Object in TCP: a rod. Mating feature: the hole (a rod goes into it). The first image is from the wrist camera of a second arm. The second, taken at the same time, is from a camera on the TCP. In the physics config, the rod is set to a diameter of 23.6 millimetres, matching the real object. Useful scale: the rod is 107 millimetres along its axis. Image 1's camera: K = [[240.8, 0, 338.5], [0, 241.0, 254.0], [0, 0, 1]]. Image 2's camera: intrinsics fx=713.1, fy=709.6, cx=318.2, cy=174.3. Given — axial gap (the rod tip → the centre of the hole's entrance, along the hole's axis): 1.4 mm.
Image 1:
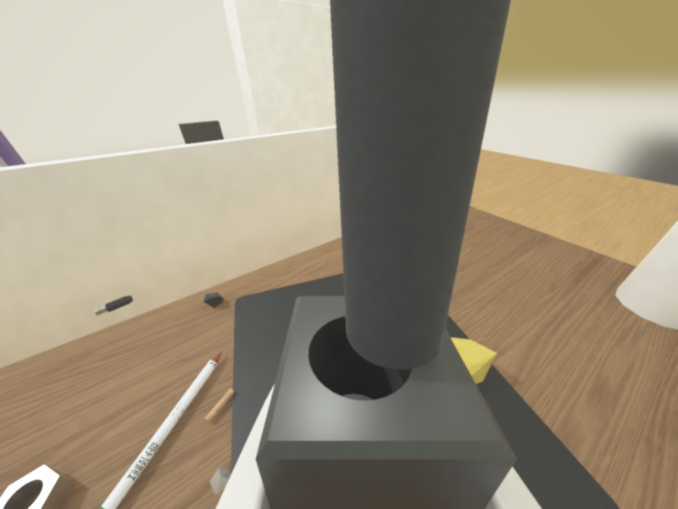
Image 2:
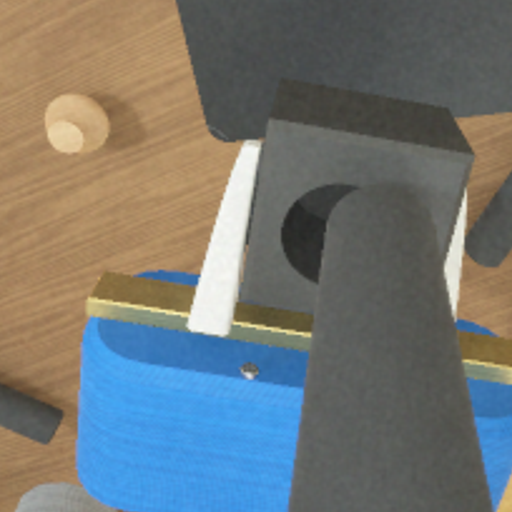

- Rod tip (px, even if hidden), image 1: (392, 334)
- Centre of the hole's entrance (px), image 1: (359, 349)
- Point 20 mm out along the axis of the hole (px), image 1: (363, 281)
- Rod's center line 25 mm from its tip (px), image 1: (398, 246)
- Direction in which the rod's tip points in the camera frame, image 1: [0.05, 0.89, 0.46]
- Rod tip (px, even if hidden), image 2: (380, 231)
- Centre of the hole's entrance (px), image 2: (338, 237)
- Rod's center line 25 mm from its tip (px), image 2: (382, 288)
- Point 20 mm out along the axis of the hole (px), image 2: (339, 281)
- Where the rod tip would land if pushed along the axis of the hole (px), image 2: (380, 228)
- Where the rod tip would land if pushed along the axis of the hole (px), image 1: (391, 338)
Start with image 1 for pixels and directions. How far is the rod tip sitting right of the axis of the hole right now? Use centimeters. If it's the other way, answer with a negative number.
0.76
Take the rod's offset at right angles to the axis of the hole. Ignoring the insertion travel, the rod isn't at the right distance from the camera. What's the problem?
It's too far from the camera.
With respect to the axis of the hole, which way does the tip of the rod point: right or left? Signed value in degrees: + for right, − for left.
3
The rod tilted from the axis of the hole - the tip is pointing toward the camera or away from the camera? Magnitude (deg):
1 degree away
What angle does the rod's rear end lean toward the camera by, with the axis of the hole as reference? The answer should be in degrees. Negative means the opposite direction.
1
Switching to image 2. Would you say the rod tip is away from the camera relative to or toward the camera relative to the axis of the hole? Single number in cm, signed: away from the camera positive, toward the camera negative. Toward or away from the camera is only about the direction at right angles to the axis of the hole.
-0.12
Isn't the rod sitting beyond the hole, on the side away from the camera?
No
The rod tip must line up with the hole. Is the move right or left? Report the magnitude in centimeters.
0.92 cm left
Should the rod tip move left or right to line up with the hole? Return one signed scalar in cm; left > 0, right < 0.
0.92
